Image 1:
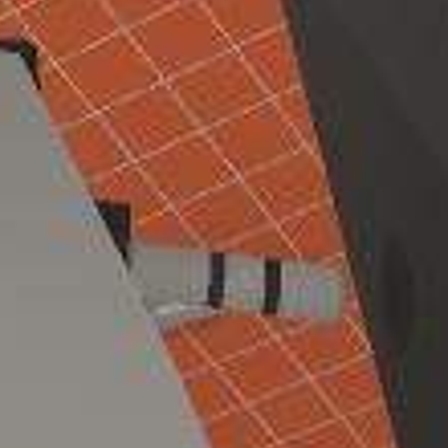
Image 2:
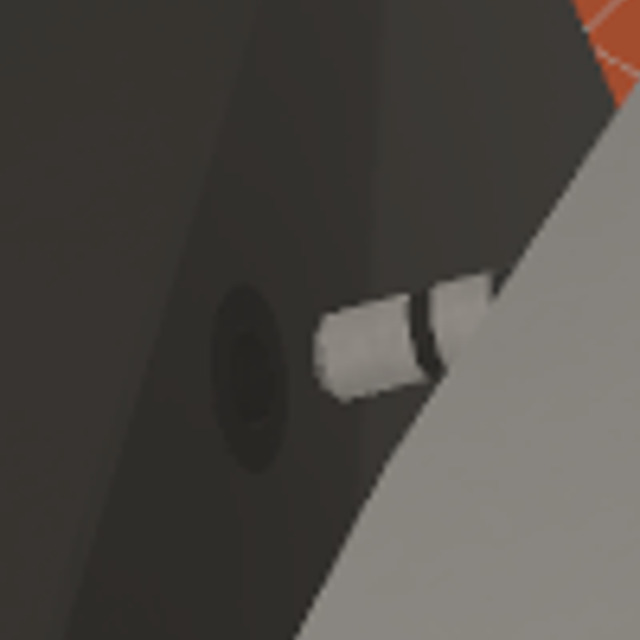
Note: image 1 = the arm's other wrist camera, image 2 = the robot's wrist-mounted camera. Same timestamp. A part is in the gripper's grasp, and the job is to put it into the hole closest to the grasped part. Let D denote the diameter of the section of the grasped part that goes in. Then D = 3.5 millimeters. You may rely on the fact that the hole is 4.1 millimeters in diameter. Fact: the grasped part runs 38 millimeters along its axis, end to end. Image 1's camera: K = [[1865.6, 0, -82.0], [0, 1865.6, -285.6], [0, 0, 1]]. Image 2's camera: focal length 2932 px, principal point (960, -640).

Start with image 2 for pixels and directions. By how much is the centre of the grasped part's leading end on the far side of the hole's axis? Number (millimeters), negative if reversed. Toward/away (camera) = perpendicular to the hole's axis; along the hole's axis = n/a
0
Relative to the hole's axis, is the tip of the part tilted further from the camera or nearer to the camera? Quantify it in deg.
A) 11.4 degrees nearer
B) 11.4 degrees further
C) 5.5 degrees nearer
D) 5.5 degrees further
C
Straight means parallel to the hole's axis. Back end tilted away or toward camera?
away
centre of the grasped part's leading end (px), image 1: (343, 295)
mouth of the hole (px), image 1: (396, 295)
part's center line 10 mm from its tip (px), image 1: (186, 276)
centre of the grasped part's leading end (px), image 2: (323, 360)
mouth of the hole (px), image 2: (249, 377)
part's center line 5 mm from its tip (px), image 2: (439, 329)
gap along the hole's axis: 3 mm
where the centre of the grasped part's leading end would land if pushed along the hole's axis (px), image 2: (248, 374)
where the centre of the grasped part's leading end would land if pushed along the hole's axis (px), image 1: (395, 296)
